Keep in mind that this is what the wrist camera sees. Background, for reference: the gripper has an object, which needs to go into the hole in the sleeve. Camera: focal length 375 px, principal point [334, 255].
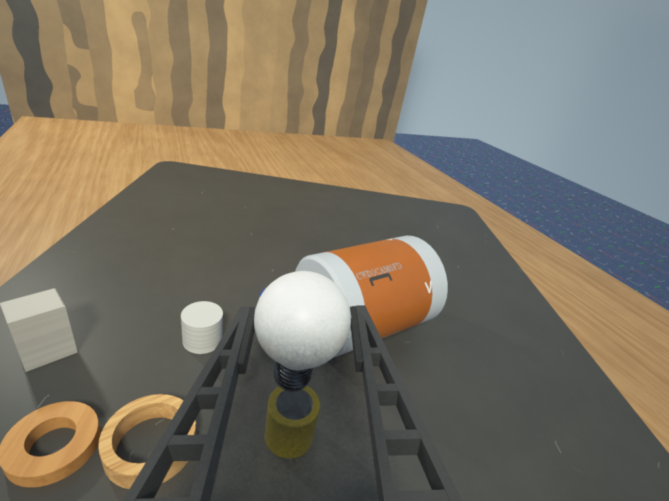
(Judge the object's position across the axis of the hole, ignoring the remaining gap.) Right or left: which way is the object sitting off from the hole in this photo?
left
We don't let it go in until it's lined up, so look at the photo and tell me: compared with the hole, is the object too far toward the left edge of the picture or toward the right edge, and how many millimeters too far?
Toward the left edge, 3.0 mm
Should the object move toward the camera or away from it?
toward
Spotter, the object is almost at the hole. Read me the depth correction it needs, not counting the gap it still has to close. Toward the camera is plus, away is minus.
+1.4 mm
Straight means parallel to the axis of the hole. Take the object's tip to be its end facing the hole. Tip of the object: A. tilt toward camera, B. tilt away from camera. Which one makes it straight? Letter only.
A
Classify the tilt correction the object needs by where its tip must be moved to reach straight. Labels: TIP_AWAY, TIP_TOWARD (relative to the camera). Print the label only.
TIP_TOWARD
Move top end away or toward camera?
away
